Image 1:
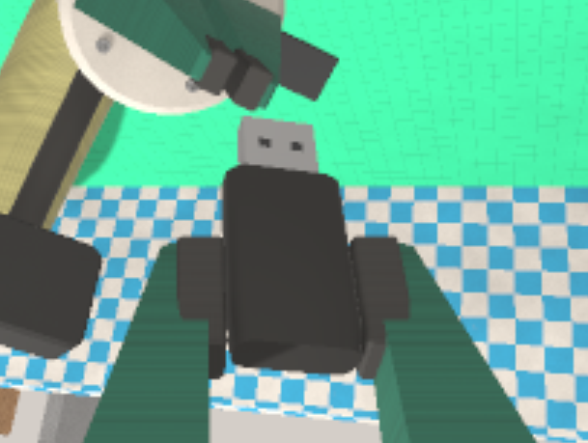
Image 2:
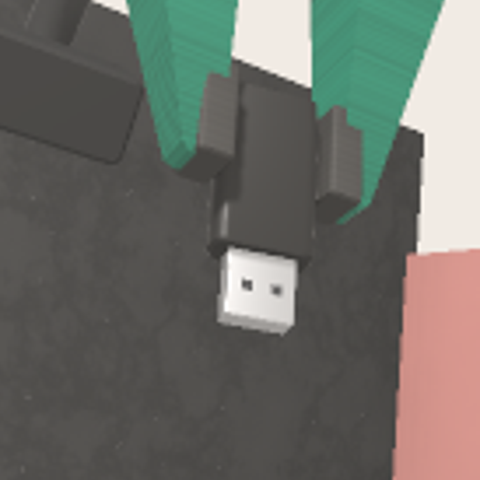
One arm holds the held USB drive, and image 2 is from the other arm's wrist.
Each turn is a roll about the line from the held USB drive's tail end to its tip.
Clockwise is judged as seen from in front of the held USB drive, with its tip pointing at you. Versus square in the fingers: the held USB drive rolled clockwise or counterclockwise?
counterclockwise
